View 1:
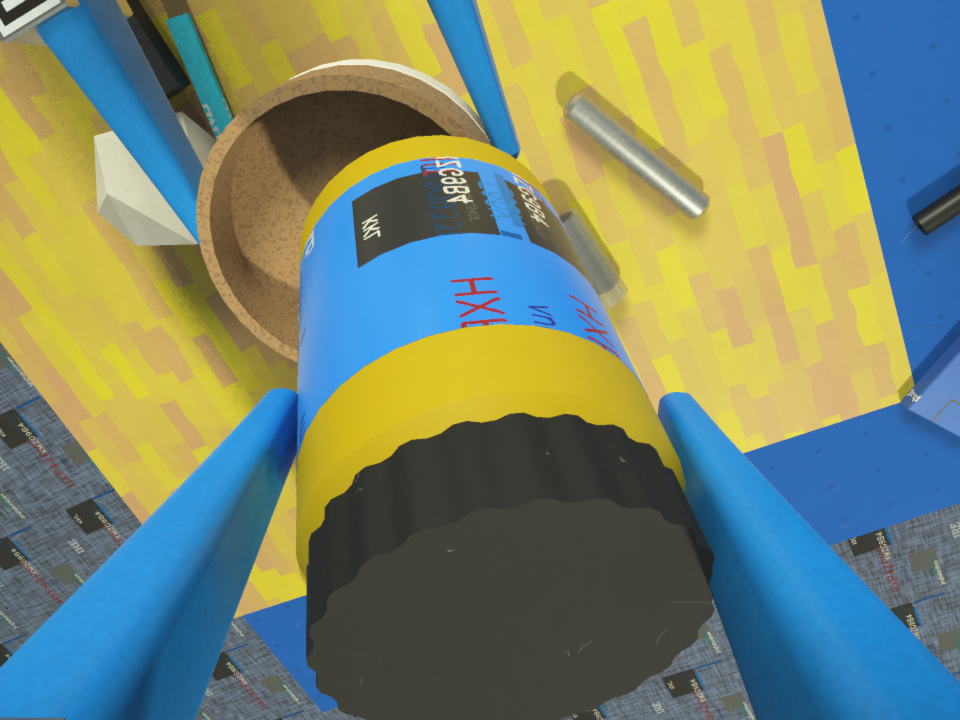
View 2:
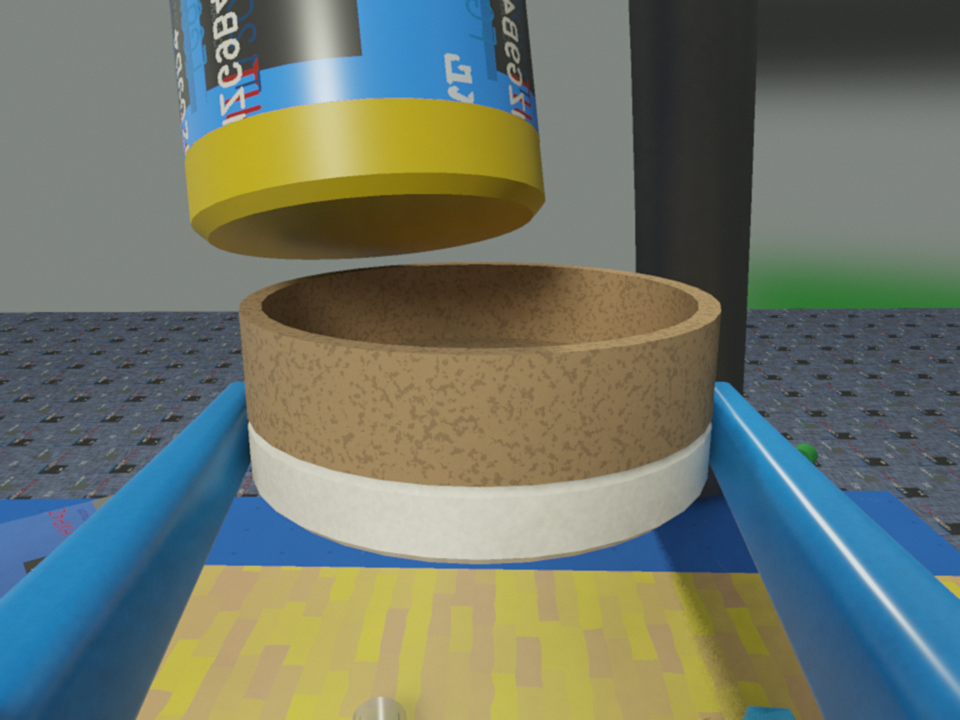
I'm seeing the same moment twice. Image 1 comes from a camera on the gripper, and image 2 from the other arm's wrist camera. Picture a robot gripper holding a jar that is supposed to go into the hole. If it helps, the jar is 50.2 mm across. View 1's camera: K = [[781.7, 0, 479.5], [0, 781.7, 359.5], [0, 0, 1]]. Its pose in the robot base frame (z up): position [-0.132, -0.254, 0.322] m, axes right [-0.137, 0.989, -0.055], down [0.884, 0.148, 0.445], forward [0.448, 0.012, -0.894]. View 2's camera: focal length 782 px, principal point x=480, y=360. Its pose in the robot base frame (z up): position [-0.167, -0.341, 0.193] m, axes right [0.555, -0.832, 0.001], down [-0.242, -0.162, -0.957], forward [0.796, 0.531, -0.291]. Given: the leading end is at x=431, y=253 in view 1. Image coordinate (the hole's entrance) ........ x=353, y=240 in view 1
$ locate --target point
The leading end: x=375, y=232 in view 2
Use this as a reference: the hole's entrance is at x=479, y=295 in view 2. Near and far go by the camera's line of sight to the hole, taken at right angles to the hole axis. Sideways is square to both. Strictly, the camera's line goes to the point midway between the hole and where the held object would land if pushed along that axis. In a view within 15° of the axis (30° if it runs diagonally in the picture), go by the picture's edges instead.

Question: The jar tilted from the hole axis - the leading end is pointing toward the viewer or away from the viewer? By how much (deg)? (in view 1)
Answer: 6° toward
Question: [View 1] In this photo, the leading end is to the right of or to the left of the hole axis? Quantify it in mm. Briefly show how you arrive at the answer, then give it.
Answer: Leading end at x=431, y=253, hole at x=353, y=240
Gap along the axis ≈ 7.9 mm
Pushed straight in, it lands at x=435, y=240
Its miss has a component of 75.3 px to the right
Scale that way ≈ 4.95 px/mm
Offset = 75.3 / 4.95 = 15.2 mm
Answer: 15.2 mm right
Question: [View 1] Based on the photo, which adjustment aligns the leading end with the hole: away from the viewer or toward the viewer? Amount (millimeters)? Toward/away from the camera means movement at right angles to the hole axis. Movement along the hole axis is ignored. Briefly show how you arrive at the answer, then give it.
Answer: View 1: leading end at x=431, y=253, hole at x=353, y=240
View 2: leading end at x=375, y=232, hole at x=479, y=295
Let g be the gap along the axis, d the offset away from view 1's camera, and s the offset to the right in view 1
s ≈ 15.2 mm
In view 1 it looks -5.4 mm out along the axis: 0.38 g + 0.92 d - 0.11 s = -5.4
In view 2 it looks 9.1 mm out along the axis: 0.98 g + 0.12 d + 0.14 s = 9.1
Solving: g = 8.0 mm, d = -7.4 mm
Answer: 7.4 mm away
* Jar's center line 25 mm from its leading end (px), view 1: x=449, y=331
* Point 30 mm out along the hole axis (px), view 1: x=321, y=298
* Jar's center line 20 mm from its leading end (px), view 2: x=361, y=96
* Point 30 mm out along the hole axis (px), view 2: x=479, y=66
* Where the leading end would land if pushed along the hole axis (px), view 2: x=376, y=286
